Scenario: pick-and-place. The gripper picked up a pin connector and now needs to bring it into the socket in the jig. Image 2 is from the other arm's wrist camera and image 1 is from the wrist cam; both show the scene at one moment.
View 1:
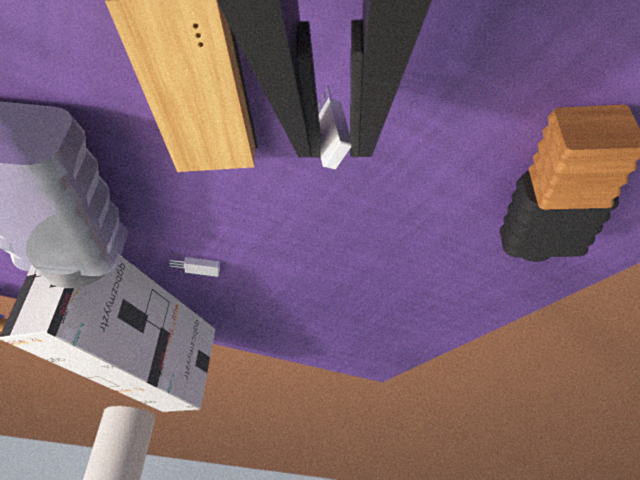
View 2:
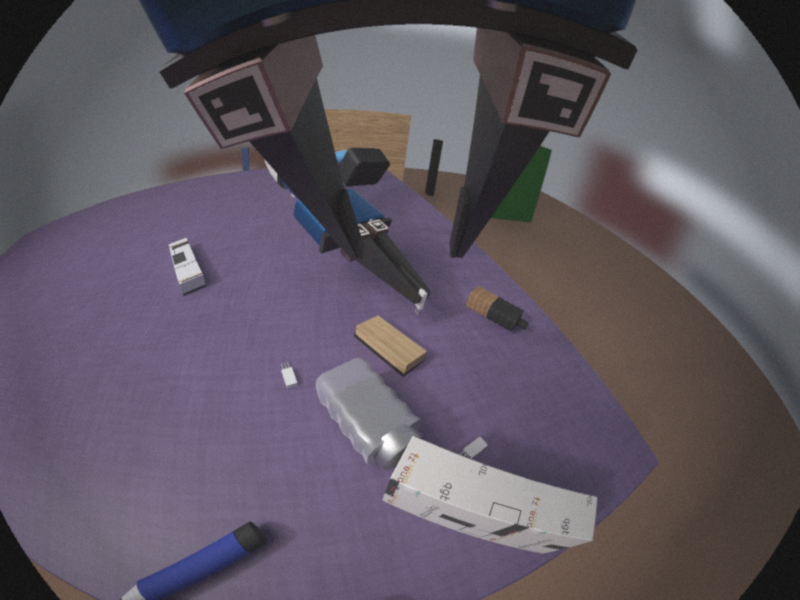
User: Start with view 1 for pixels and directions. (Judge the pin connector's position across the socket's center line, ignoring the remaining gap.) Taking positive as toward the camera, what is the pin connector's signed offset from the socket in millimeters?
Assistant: -8.6 mm
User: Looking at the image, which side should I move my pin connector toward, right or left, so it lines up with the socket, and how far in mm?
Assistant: Left, 32.5 mm
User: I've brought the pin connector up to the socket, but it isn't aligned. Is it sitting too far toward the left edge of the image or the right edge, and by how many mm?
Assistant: The right edge, 32.5 mm
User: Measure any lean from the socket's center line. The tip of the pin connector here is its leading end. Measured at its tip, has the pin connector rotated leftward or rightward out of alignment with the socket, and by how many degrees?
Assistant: Leftward, 6°
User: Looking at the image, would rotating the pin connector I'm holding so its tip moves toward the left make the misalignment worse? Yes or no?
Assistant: Yes
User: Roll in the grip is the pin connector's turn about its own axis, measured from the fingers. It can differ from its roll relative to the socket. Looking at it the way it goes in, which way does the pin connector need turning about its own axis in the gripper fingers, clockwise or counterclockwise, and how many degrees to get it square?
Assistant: 29° counterclockwise
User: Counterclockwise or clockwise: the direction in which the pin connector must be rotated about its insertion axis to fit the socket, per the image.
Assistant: counterclockwise
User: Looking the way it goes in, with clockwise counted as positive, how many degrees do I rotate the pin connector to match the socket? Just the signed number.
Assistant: -29
